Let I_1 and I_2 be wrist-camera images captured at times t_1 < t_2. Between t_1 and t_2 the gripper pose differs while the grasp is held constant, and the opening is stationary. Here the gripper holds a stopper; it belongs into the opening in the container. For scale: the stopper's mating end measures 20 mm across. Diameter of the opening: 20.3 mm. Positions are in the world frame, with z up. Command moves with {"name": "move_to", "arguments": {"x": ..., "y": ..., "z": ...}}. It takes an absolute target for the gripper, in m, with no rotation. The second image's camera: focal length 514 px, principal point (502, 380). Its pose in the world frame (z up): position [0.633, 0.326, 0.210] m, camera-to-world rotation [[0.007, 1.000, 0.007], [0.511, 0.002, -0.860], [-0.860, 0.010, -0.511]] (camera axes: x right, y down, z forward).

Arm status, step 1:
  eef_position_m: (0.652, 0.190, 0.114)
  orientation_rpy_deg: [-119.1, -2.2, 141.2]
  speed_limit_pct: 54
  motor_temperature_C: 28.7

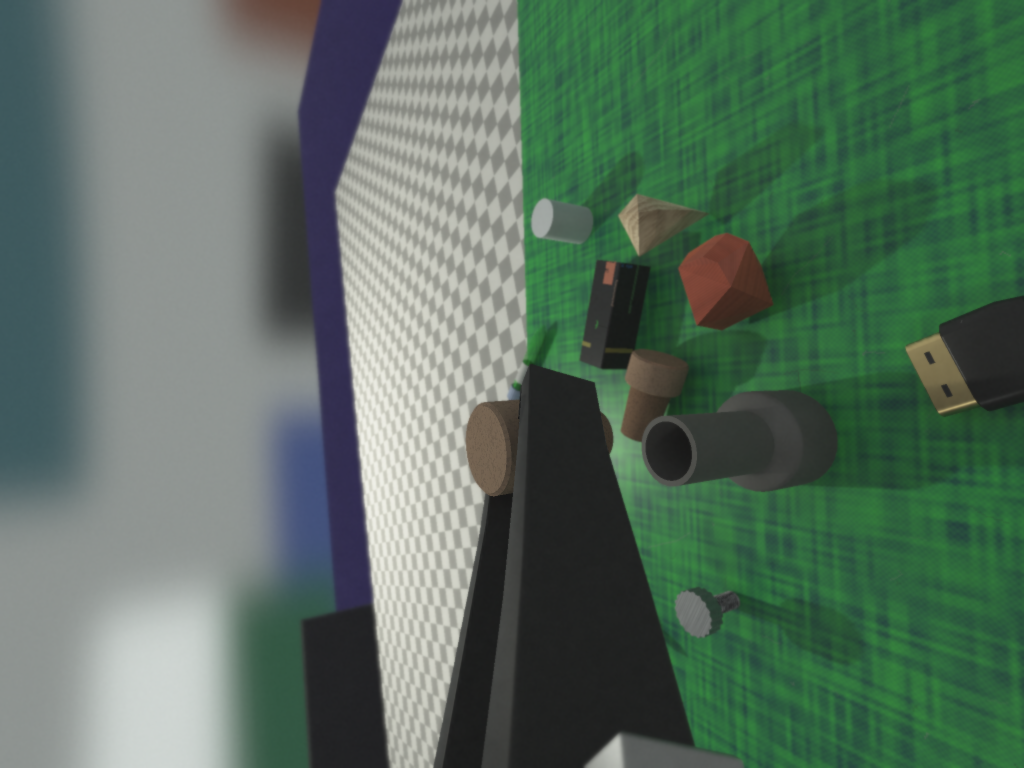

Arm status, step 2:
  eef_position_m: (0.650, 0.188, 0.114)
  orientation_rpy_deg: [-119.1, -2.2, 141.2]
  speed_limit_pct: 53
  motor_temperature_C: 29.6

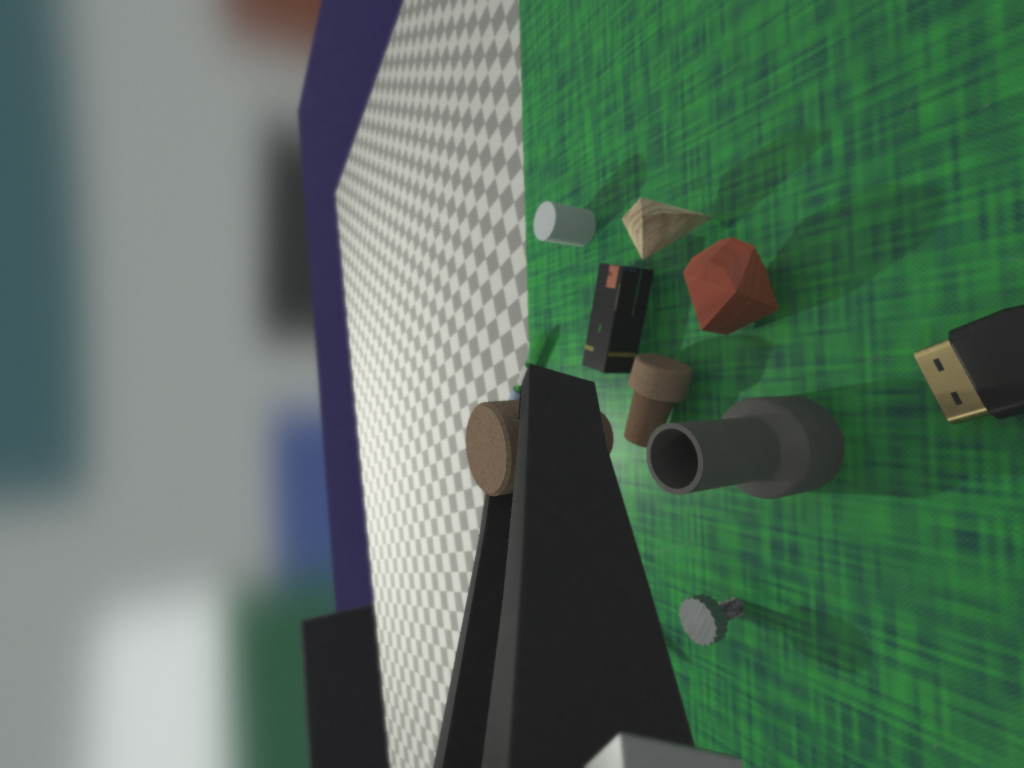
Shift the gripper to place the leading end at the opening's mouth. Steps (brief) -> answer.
Now at (0.650, 0.188, 0.114)
Move by (0.008, 0.013, -0.023)
x: 0.650 + 0.008 = 0.658
y: 0.188 + 0.013 = 0.201
z: 0.114 - 0.023 = 0.091
So: {"name": "move_to", "arguments": {"x": 0.658, "y": 0.201, "z": 0.091}}
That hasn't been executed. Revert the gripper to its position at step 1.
{"name": "move_to", "arguments": {"x": 0.652, "y": 0.190, "z": 0.114}}
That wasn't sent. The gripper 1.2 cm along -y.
{"name": "move_to", "arguments": {"x": 0.650, "y": 0.176, "z": 0.114}}
